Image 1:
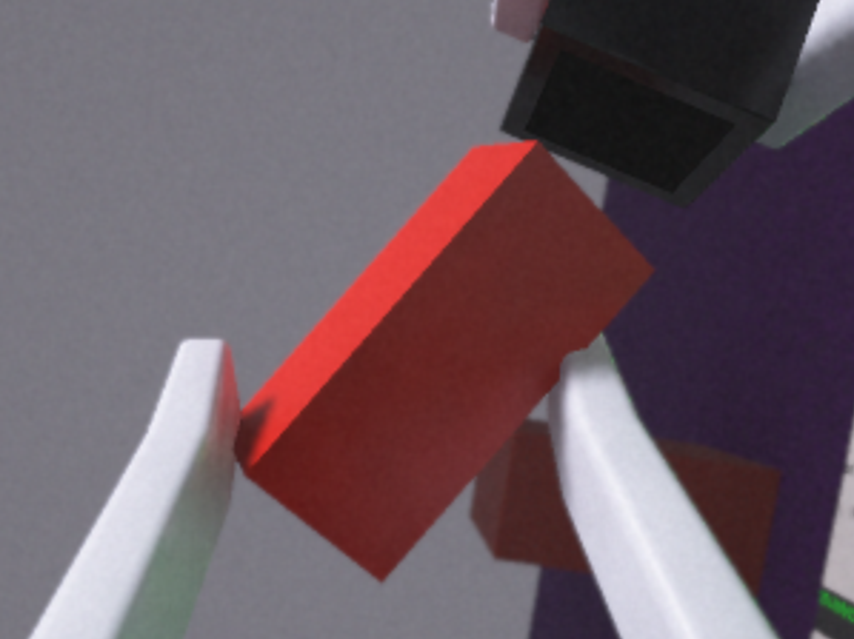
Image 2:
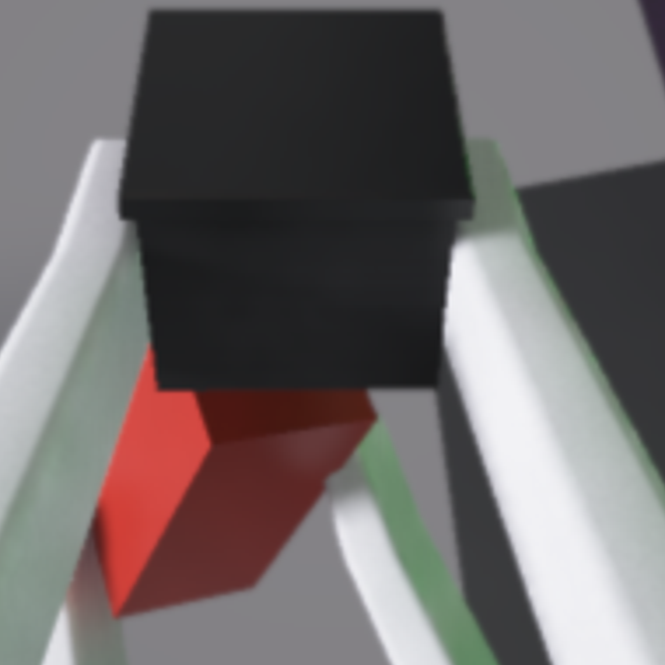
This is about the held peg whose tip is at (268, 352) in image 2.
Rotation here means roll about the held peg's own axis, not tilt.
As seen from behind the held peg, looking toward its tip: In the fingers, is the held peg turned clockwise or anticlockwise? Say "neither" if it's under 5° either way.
Clockwise
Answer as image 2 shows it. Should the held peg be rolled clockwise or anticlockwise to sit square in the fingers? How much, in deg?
Clockwise, 21°
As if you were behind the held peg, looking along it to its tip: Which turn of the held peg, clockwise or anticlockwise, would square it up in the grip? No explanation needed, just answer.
Anticlockwise
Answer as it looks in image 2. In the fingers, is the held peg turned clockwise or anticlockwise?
Anticlockwise
